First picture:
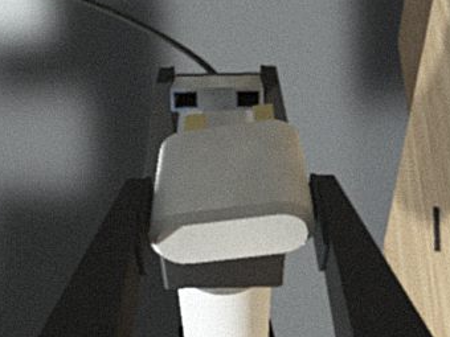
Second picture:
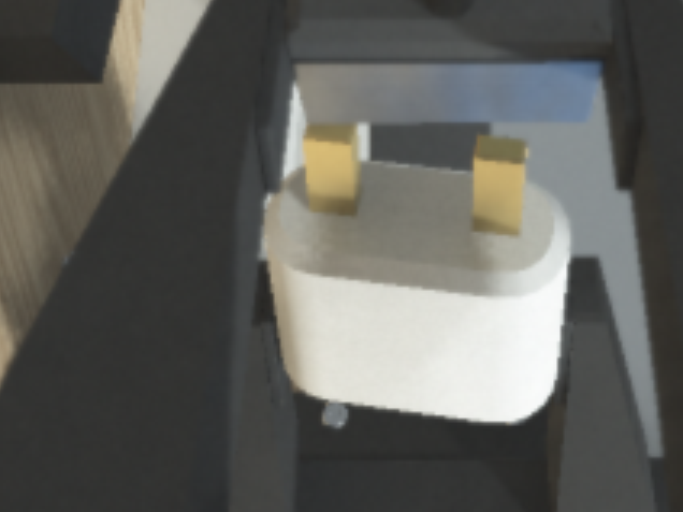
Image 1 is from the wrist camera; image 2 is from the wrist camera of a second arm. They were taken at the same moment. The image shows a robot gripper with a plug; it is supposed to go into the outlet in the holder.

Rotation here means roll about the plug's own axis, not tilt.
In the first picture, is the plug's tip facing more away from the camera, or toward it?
Away
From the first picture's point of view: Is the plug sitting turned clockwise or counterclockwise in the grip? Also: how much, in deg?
Counterclockwise, 8.6°
